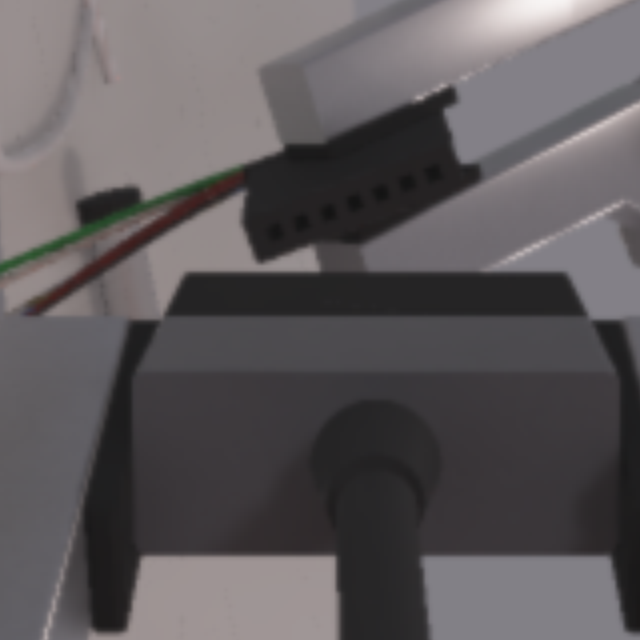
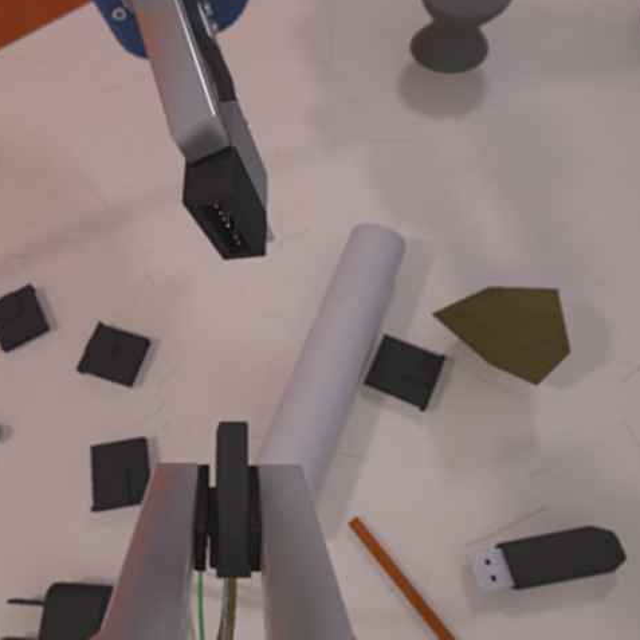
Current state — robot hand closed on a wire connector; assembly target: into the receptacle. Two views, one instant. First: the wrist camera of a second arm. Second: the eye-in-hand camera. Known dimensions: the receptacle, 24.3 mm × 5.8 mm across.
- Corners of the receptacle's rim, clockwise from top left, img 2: [198, 206], [223, 203], [252, 252], [231, 254]
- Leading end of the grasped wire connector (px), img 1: [354, 203]
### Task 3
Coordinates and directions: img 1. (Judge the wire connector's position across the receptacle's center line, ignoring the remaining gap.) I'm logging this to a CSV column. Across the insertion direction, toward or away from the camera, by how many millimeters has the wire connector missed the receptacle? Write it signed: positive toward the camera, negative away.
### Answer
2
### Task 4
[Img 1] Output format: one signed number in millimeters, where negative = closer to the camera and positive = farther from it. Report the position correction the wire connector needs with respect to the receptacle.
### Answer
2
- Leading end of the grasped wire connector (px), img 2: [230, 426]
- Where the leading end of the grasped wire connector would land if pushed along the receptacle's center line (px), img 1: [346, 325]
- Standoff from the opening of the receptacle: 45 mm
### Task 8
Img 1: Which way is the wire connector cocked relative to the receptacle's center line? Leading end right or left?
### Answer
Right
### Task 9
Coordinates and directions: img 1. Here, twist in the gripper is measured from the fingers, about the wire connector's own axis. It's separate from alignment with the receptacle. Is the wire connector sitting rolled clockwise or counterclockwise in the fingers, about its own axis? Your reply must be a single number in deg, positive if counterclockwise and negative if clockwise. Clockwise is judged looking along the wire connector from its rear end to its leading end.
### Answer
-2.8
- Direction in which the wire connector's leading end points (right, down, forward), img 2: [0.01, -0.96, 0.29]
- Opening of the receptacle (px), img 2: [227, 231]
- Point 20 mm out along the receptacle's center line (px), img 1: [375, 280]
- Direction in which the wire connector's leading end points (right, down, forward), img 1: [0.04, 0.05, -1.00]
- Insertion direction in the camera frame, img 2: [0.05, -0.95, 0.32]
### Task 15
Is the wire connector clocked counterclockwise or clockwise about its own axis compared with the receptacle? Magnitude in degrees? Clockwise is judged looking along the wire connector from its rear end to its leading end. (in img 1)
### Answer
Clockwise, 20.1°
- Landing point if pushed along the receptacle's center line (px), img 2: [237, 235]
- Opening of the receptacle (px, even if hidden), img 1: [375, 347]
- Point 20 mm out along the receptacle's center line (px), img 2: [224, 311]
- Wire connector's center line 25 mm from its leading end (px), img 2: [230, 555]
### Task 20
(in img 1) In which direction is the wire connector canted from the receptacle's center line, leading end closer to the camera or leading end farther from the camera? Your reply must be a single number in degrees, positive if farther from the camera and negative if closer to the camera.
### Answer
1.5
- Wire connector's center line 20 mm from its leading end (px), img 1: [349, 163]
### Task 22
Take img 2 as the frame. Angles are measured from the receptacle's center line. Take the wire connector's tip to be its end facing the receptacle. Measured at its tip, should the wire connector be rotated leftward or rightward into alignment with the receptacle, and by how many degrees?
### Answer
Rightward, 2.2°
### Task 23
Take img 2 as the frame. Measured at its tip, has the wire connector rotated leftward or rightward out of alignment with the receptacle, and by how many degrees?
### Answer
Leftward, 2.2°
